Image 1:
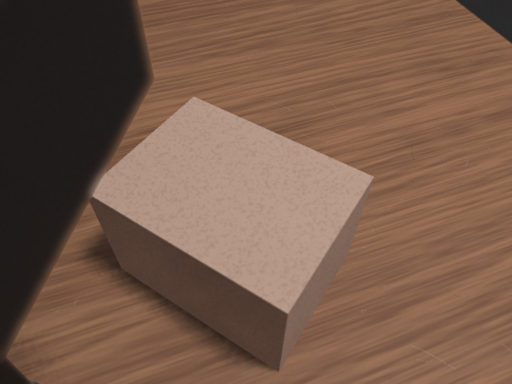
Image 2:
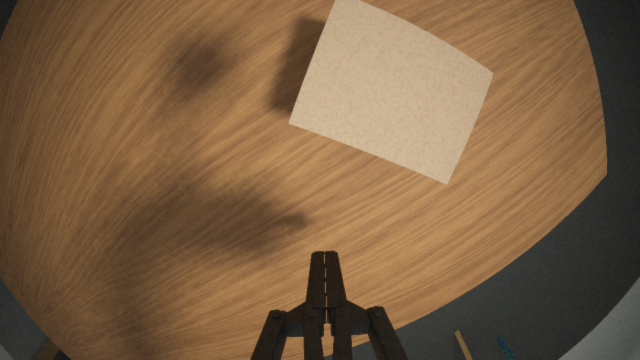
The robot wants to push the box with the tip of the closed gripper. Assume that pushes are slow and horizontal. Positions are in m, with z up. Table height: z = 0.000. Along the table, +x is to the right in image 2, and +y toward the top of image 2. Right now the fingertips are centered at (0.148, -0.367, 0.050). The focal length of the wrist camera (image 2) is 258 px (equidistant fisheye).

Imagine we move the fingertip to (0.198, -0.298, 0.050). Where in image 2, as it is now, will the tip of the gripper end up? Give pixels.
(421, 146)

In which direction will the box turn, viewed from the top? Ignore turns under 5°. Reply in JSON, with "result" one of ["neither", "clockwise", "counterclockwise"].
{"result": "counterclockwise"}
